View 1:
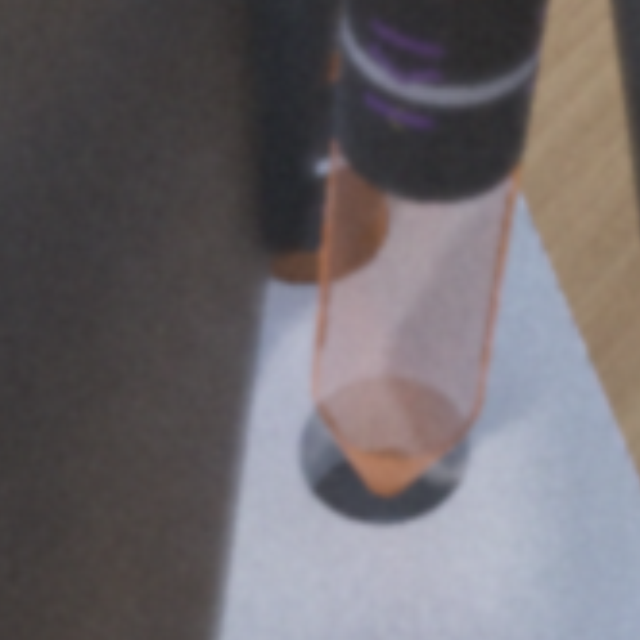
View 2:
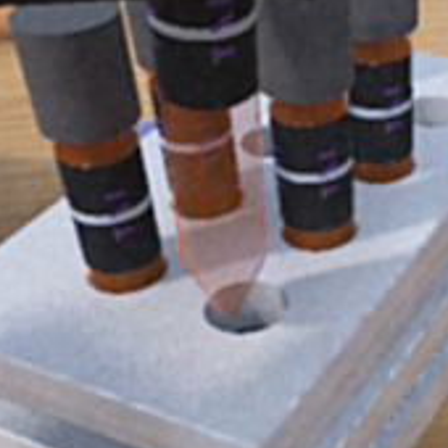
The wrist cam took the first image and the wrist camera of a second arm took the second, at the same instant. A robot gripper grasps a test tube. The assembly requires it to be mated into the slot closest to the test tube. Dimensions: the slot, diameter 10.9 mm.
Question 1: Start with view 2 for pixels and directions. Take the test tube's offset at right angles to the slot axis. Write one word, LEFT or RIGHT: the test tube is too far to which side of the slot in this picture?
LEFT

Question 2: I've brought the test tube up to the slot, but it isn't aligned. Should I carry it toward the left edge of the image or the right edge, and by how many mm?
The right edge, 2 mm

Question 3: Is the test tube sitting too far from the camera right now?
No

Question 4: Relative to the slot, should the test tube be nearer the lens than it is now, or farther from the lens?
Farther

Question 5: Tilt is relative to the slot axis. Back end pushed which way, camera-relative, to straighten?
Away from the camera.

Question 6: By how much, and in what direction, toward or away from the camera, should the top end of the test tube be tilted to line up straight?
4.3° away from the camera

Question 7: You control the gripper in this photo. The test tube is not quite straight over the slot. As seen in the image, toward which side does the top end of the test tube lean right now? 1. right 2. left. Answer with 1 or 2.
1
